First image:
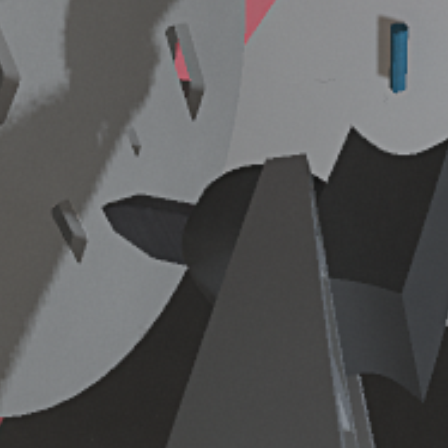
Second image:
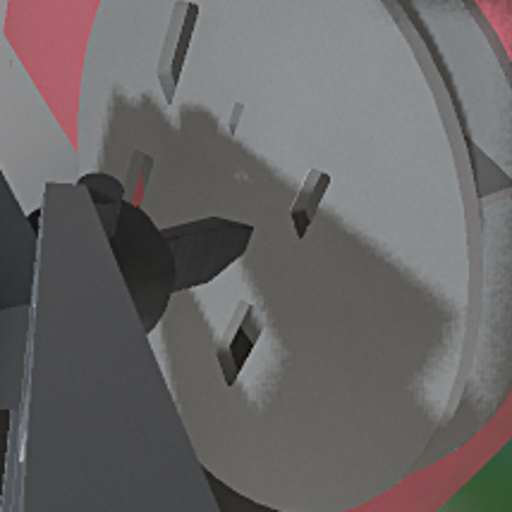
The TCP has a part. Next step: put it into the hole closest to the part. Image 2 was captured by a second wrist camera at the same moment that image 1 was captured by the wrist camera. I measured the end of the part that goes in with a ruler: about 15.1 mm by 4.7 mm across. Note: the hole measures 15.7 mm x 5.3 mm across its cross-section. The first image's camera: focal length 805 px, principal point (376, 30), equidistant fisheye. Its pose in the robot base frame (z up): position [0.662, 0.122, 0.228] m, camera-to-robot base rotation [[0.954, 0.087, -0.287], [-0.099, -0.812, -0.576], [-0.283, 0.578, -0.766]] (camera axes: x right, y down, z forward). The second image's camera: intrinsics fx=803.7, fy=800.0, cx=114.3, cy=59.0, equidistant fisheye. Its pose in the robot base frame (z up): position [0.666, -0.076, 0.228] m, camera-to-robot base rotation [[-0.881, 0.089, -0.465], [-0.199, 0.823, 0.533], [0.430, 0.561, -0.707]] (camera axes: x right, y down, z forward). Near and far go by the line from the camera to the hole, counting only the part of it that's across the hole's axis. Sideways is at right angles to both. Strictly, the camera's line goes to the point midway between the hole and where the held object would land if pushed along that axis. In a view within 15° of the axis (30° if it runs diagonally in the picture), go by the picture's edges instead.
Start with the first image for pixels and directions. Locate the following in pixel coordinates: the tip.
(110, 215)
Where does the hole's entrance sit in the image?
(72, 228)
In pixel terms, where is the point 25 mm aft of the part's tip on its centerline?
(232, 240)
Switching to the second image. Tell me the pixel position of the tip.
(246, 237)
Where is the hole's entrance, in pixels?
(307, 200)
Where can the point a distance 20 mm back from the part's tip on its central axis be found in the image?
(151, 262)
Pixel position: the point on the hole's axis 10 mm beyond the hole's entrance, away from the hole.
(265, 211)
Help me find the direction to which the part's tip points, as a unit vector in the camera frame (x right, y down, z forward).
[0.89, -0.11, 0.45]
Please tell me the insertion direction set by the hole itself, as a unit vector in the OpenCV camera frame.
[0.88, -0.09, 0.47]
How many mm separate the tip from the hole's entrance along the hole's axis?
11.4 mm
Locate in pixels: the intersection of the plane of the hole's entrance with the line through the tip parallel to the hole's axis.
(293, 224)
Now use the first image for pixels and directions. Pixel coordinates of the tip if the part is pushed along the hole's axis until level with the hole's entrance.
(61, 203)
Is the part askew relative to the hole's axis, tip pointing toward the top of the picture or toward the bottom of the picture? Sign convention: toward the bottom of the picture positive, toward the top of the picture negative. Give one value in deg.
1
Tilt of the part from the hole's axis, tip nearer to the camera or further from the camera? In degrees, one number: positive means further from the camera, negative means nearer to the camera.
1
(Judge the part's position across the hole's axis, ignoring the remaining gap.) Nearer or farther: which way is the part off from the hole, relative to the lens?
Nearer
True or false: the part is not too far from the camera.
True
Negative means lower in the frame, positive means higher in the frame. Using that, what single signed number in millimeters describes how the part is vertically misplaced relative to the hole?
+4.2 mm
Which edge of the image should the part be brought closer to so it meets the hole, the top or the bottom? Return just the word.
bottom
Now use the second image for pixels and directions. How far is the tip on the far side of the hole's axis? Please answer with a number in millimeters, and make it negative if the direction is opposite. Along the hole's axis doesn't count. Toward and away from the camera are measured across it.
5.6
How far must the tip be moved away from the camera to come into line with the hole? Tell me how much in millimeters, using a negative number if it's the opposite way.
-5.6
